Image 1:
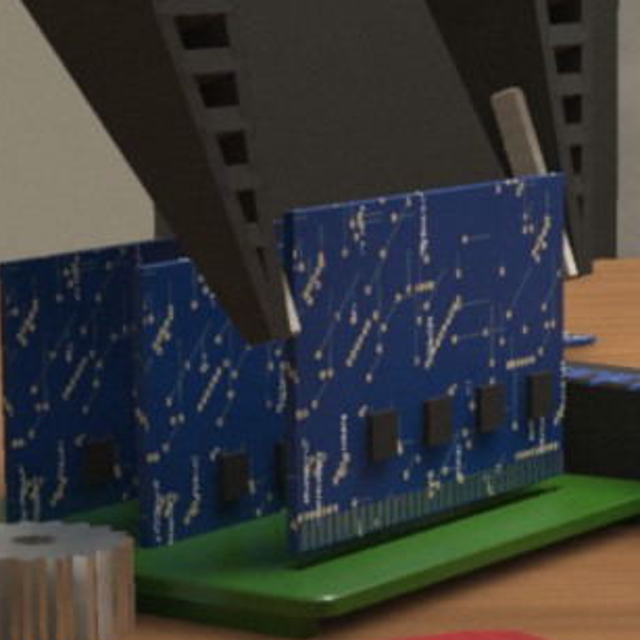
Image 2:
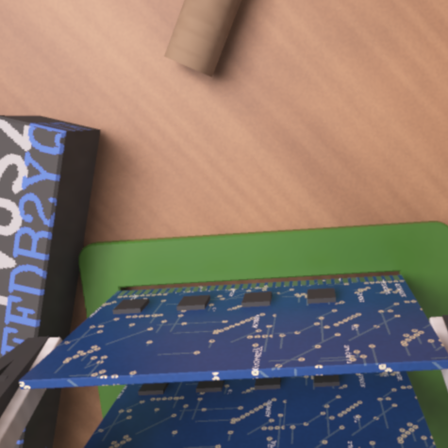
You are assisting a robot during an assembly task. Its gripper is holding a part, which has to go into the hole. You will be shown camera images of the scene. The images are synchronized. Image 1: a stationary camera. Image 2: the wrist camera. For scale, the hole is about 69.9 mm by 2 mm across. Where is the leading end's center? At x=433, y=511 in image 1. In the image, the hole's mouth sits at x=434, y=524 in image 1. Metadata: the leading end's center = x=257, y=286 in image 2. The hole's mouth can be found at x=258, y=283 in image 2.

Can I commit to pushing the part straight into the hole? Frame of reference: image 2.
Yes. It's lined up and straight, so push it straight in.
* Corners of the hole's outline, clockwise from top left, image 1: x=290, y=566, x=549, y=486, x=561, y=487, x=303, y=568
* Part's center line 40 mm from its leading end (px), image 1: x=432, y=227
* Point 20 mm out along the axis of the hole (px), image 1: x=433, y=383
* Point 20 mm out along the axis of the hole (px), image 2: x=249, y=313
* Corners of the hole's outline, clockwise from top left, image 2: x=123, y=287, x=396, y=271, x=396, y=279, x=124, y=295
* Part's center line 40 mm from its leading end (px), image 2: x=235, y=361
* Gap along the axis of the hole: 2 mm
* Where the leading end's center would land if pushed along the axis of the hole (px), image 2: x=258, y=283
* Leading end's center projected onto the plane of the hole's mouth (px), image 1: x=434, y=524
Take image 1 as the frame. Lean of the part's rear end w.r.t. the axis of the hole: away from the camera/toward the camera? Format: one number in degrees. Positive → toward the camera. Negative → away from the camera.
0
